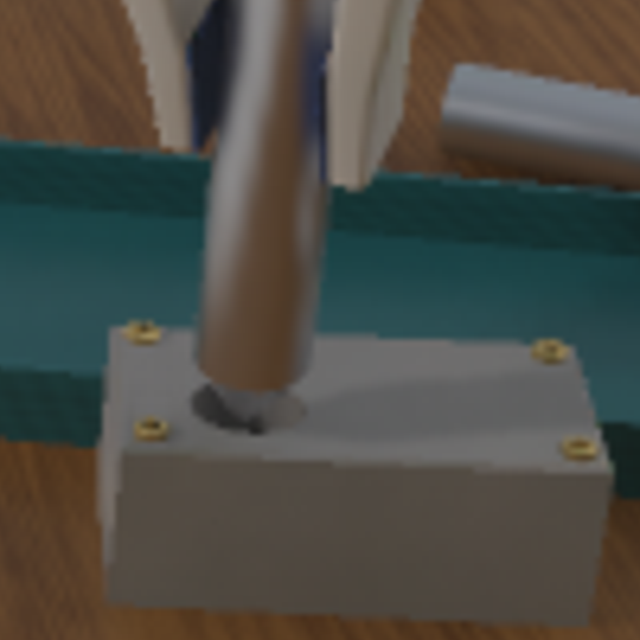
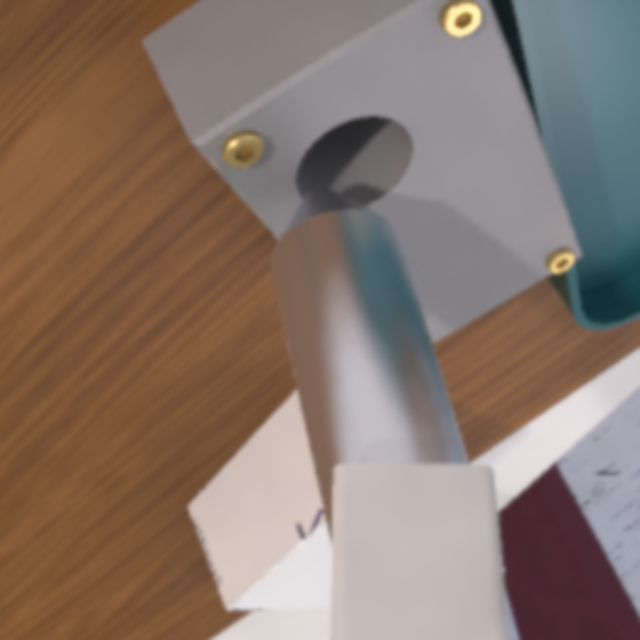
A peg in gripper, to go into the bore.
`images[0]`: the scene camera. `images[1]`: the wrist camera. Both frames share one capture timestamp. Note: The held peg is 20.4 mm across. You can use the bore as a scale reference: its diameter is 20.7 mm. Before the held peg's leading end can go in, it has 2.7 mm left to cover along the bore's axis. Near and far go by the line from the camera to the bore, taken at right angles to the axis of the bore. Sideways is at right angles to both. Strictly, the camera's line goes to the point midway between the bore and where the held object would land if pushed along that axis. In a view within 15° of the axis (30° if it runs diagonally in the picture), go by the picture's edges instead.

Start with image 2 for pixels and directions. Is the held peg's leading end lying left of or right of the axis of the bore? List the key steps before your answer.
Tip at [319, 197], bore at [355, 166]
Gap along the axis ≈ 2.7 mm
Pushed straight in, it lands at [313, 187]
Its miss has a component of 46.5 px left
Scale that way ≈ 6.14 px/mm
Offset = 46.5 / 6.14 = 7.6 mm
=> Left
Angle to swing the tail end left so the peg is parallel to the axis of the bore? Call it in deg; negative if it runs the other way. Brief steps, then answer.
Tip at [319, 197]
30 mm back along its center line: [360, 347]
If it were straight, that would be at [396, 332]
The difference has a component of 39.0 px left
At about 6.94 px/mm, that's 39.0 / 6.94 = 5.6 mm
Its tail end leans asin(5.6 / 30) = 11° that way, so its tip points right
=> -11
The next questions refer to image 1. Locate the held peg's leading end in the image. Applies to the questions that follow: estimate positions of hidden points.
[246, 412]
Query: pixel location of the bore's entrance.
[248, 406]
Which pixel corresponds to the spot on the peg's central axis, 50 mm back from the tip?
[272, 172]
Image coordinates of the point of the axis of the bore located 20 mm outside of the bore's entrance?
[259, 303]
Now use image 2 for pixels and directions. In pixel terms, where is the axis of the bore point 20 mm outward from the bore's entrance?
[406, 248]
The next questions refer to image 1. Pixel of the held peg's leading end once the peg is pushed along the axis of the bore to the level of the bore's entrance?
[244, 426]
